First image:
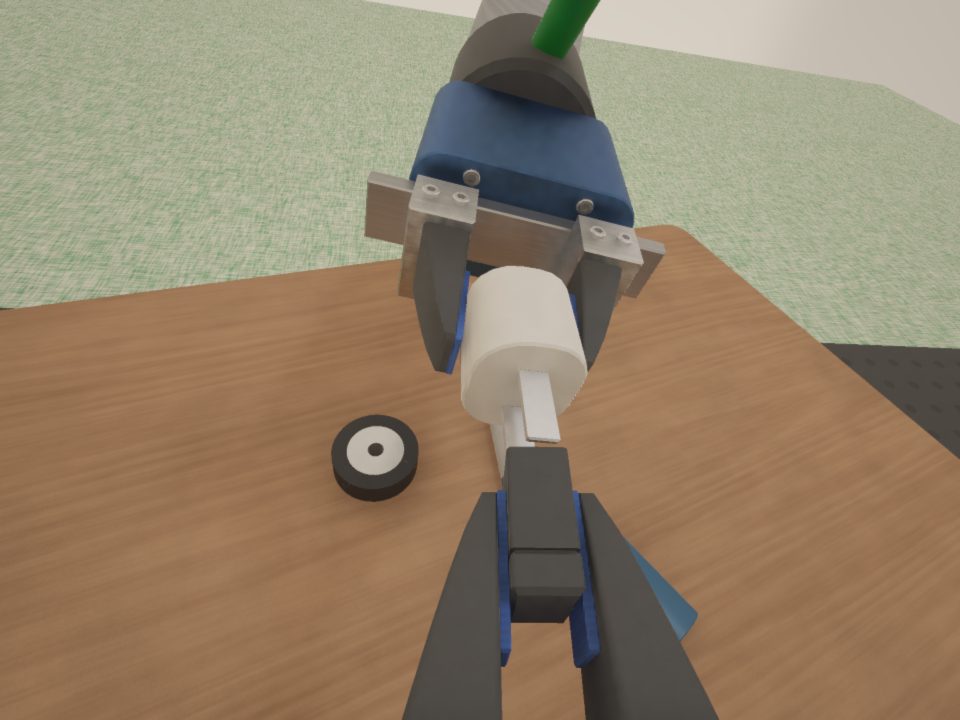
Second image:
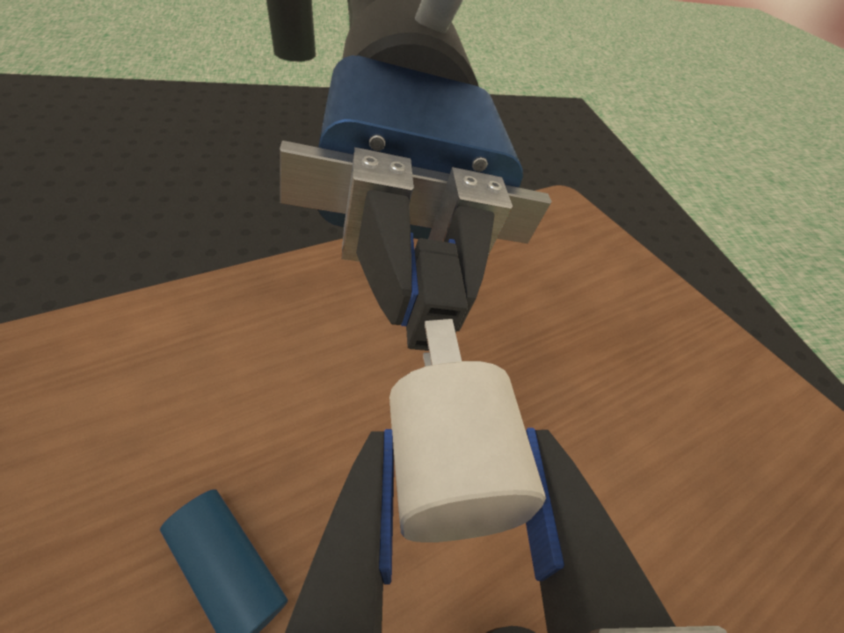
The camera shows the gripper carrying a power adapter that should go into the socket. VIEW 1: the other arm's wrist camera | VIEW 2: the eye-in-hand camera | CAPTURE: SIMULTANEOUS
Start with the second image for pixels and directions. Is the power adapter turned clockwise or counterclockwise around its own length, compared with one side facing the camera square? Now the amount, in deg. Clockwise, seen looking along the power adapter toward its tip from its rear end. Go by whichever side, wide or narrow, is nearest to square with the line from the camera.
10° clockwise
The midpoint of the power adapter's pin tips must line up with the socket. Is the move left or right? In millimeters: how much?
0 mm
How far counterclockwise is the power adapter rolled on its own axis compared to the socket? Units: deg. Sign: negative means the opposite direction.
13
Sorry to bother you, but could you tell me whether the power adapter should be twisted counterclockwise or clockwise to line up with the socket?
Clockwise
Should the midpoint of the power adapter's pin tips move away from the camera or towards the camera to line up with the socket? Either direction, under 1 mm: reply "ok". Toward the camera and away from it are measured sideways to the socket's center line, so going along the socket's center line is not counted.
ok
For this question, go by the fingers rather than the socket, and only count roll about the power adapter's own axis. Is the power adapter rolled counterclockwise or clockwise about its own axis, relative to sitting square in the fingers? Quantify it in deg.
0°
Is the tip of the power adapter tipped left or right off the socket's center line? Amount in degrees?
3° left
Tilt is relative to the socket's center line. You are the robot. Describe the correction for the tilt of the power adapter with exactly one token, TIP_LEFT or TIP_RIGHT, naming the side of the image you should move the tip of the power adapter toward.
TIP_RIGHT
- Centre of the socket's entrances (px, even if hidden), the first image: [532, 471]
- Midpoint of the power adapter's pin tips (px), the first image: [532, 458]
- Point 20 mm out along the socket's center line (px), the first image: [526, 387]
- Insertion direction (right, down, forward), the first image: [-0.01, 0.75, -0.66]
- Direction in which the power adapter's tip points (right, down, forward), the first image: [0.05, 0.75, -0.66]
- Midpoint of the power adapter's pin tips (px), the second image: [436, 337]
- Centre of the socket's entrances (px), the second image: [436, 329]
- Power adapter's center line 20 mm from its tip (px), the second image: [450, 412]
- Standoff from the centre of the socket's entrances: 3 mm
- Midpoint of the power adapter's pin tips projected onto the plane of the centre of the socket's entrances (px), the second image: [435, 329]
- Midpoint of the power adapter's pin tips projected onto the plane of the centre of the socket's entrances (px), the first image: [533, 470]
